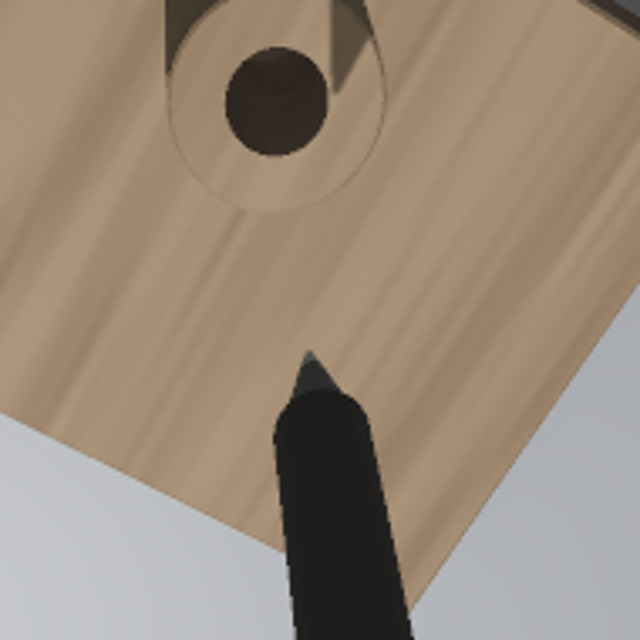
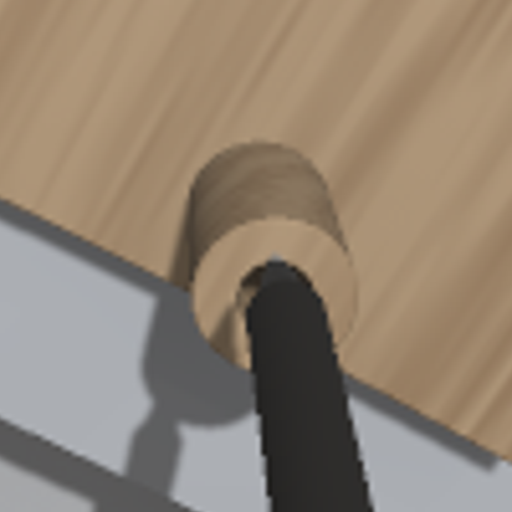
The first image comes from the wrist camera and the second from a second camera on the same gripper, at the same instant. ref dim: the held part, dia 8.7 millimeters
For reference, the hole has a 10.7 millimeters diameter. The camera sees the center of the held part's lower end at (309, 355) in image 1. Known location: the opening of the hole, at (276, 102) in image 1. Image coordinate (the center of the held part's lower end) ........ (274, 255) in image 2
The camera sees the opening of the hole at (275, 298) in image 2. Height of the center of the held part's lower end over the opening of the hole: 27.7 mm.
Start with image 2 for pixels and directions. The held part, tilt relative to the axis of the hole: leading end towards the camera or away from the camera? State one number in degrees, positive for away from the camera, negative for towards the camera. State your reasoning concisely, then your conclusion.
If it were straight, the held part would be seen about 18° from end-on
It's seen about 20° from end-on
Its rear end leans 20 - 18 = 2° away from the camera, so its leading end points towards the camera
So: -2
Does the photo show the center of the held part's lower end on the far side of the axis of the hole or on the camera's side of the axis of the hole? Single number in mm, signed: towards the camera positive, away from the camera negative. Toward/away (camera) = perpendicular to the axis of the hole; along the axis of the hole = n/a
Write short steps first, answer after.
Image 2: leading end at (274, 255), hole at (275, 298)
Image 1: leading end at (309, 355), hole at (276, 102)
Let g be the gap along the axis, d the offset away from image 2's camera, and s the offset to the right in image 2
s ≈ 0.9 mm
In image 2 it looks -5.0 mm out along the axis: 0.34 g + 0.94 d - 0.01 s = -5.0
In image 1 it looks 22.5 mm out along the axis: 0.29 g - 0.96 d + 0.01 s = 22.5
Solving: g = 27.3 mm, d = -15.2 mm
So: +15.2
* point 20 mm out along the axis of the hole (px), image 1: (287, 168)
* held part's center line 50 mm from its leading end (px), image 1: (347, 595)
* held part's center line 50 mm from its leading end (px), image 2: (309, 443)
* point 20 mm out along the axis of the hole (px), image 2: (285, 351)
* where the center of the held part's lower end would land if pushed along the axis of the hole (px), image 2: (261, 191)
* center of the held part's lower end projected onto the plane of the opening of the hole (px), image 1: (293, 250)
